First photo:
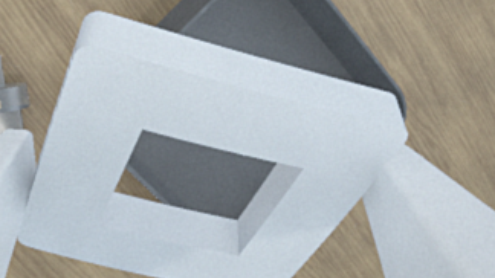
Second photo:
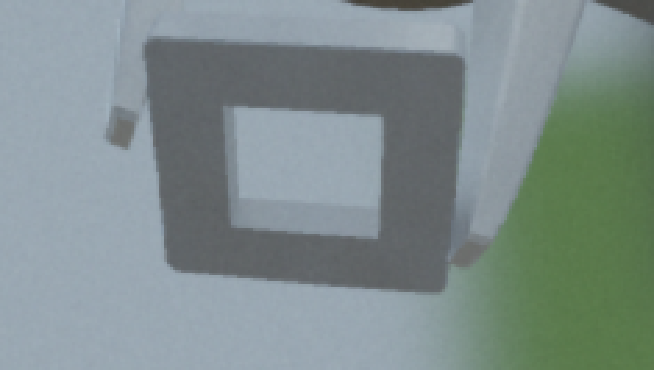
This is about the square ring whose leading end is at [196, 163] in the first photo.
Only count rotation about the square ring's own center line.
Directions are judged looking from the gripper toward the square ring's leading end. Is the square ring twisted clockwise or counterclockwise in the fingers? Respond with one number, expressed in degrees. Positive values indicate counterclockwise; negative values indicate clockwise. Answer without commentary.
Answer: -20
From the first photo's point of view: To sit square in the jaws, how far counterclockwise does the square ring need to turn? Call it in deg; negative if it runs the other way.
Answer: 20
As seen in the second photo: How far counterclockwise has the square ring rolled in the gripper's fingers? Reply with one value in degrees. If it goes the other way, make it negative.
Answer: 20
